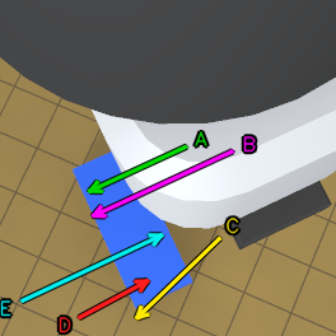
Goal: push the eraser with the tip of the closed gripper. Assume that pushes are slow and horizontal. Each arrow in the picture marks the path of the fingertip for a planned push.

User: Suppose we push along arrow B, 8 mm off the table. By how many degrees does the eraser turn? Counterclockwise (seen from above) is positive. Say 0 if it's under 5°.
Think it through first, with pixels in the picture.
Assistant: The push goes from (232, 151) to (93, 215).
In the picture, it goes mostly left.
The center of mass is at (133, 226).
The push's line passes above the center of mass.
Pushing left, above the center of mass, turns it counterclockwise.
Answer: 40
